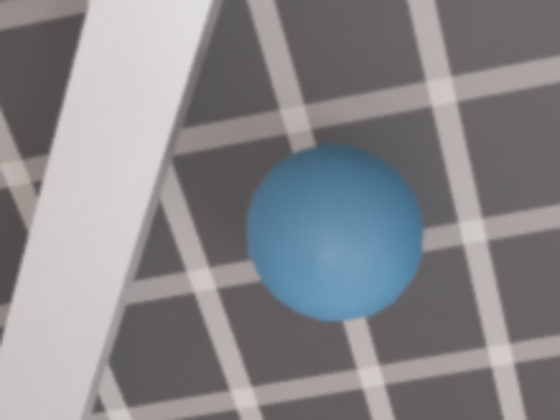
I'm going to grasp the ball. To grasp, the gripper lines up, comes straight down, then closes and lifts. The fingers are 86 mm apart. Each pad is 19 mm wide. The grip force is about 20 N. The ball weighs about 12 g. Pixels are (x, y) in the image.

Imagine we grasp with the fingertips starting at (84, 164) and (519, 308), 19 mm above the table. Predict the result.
It's held firmly, and lifts cleanly.
